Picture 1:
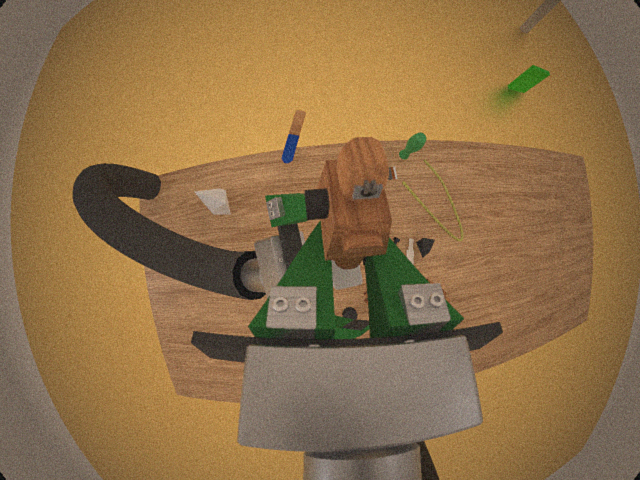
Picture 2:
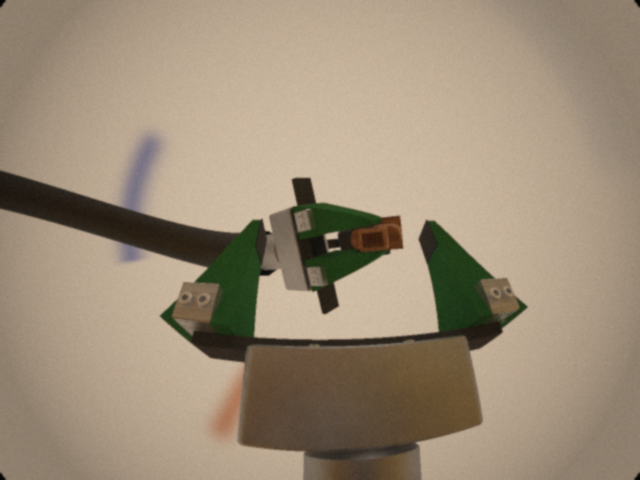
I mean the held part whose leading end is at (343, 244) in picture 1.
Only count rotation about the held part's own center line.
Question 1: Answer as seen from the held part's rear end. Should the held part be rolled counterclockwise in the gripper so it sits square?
No
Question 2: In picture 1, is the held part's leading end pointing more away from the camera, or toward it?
Away
